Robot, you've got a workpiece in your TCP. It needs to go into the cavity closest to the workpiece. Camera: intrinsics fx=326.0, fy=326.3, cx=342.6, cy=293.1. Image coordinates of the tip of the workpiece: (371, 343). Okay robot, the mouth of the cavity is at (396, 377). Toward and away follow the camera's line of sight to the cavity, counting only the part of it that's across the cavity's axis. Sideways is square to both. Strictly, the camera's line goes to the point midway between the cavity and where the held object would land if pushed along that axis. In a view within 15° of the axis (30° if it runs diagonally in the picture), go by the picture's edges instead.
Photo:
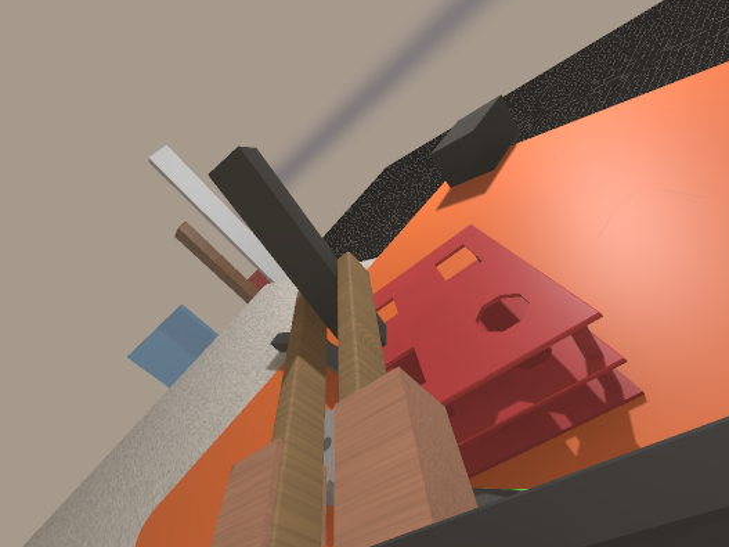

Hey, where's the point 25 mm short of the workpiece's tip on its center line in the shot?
(334, 294)
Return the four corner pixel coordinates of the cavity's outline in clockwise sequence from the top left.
(371, 372), (413, 346), (426, 382), (377, 411)
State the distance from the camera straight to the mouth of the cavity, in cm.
13.2 cm
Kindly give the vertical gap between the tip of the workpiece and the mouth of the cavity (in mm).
14.3 mm
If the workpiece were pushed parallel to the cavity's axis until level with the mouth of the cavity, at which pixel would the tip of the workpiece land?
(392, 366)
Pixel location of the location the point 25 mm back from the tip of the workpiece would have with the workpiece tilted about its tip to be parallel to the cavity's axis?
(330, 300)
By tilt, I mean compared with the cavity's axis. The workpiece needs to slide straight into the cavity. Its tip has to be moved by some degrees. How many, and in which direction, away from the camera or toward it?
6 degrees, away from the camera.
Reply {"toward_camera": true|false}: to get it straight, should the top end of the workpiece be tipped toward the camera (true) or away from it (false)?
{"toward_camera": true}
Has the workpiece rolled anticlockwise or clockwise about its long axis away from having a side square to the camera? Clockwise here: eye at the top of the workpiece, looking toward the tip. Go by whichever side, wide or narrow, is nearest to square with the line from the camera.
clockwise
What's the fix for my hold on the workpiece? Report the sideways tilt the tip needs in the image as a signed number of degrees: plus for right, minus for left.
6°
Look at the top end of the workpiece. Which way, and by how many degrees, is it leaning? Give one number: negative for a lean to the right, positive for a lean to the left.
-6°
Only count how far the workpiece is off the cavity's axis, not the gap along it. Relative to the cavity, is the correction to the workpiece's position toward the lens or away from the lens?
Toward the lens
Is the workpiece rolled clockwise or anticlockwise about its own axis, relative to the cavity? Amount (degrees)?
clockwise, 5 deg
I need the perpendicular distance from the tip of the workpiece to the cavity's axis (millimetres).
6.9 mm
